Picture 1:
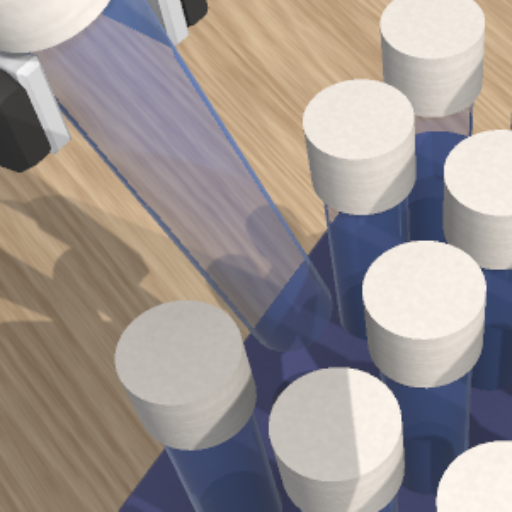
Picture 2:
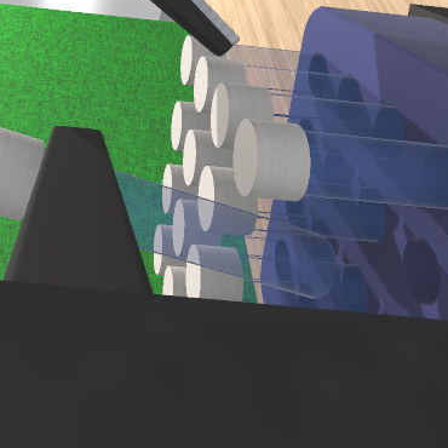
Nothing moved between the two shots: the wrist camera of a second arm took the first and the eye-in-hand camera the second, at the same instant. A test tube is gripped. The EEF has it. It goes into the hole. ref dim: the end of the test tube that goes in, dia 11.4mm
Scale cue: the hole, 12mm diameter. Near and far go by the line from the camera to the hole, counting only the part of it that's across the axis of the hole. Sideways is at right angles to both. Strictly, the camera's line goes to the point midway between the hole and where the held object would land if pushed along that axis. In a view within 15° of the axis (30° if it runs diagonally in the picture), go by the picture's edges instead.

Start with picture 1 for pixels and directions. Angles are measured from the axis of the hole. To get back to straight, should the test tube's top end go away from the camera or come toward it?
Away

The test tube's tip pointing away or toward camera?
away

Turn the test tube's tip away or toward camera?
toward

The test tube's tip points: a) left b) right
b

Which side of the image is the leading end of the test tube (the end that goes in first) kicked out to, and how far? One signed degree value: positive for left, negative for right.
-13°

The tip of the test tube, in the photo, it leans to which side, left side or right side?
right

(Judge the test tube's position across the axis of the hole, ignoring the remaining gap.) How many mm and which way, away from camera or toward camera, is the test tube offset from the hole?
1 mm away from the camera.

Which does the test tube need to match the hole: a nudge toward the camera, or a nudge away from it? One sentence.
It needs a nudge toward the camera.
